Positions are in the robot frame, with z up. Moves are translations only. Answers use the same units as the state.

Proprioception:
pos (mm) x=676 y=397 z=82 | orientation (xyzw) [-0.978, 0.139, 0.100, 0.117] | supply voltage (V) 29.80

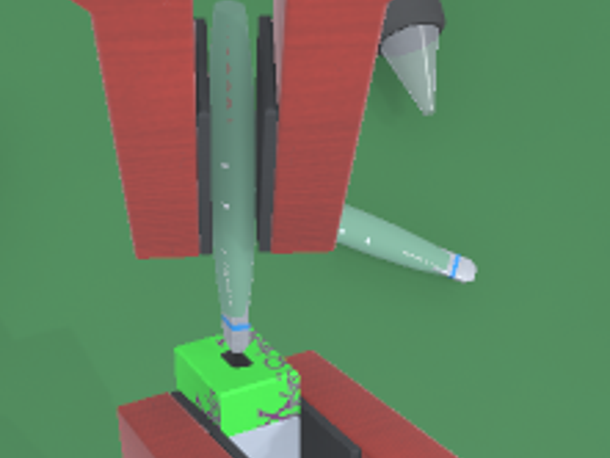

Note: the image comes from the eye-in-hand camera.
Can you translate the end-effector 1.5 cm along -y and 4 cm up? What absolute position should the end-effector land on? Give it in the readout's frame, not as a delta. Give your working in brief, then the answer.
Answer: Now at x=676 y=397 z=82
Move by x=0 y=-15 z=40
x: 676 + 0 = 676
y: 397 - 15 = 382
z: 82 + 40 = 122
Final answer: x=676 y=382 z=122
